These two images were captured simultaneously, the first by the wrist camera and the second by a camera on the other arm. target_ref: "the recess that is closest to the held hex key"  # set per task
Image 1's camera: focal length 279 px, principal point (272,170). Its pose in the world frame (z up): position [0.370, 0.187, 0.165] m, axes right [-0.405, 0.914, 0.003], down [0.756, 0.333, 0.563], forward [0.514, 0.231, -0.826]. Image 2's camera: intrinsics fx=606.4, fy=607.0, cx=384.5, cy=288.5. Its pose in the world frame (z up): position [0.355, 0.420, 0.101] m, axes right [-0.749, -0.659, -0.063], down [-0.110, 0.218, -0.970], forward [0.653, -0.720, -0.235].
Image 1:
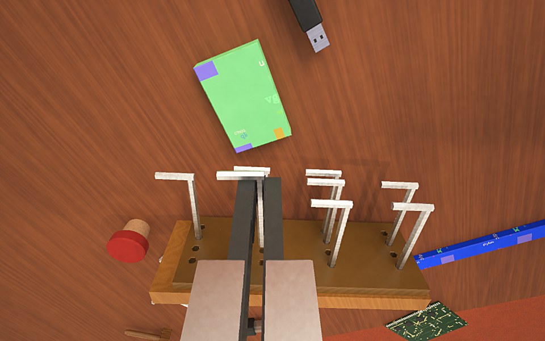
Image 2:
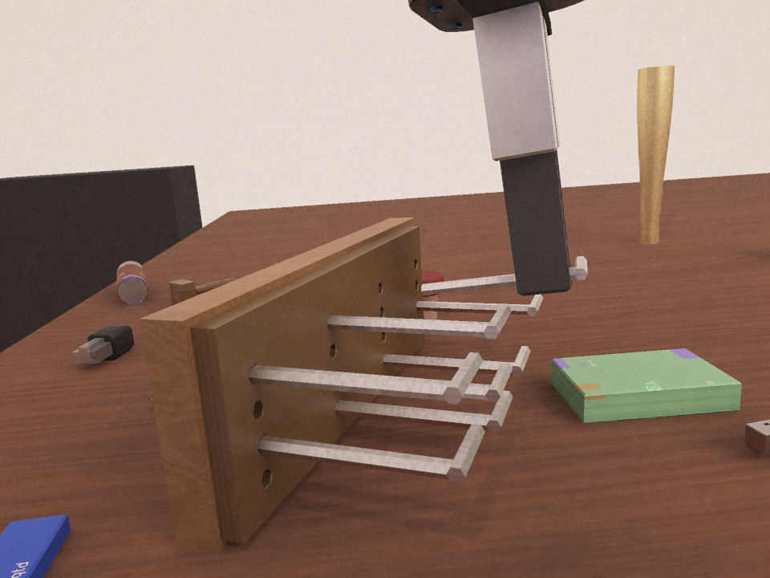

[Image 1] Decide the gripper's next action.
Tilt the held hex key's tail end 3° right and 7° to the far side, pivoting on its tip. Shift the held hex key 0.6 mm right. Then push it straight in.
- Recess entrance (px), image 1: (262,262)
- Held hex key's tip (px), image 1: (262,244)
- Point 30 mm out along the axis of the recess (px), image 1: (263,231)
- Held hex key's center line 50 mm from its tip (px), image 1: (259,189)
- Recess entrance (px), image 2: (380,288)
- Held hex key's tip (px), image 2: (422,289)
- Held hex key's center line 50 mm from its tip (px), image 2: (552,275)
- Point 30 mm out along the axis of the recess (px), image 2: (452,290)
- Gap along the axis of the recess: 17.4 mm
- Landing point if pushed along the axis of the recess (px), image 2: (381,288)
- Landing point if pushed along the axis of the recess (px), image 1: (261,262)
